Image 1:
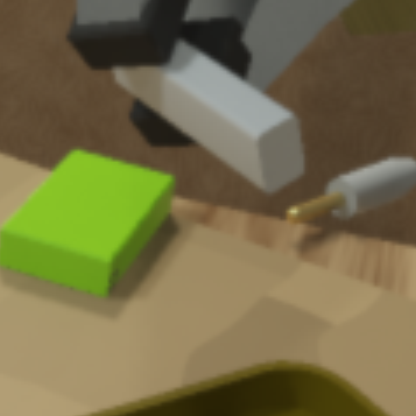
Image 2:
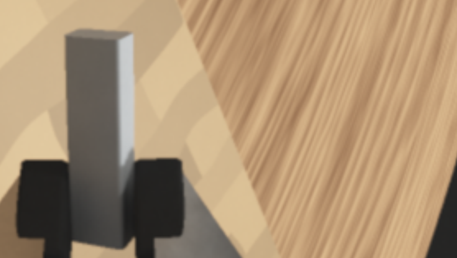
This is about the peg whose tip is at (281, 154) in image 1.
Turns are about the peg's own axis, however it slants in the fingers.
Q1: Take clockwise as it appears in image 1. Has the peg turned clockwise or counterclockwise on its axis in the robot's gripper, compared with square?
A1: clockwise
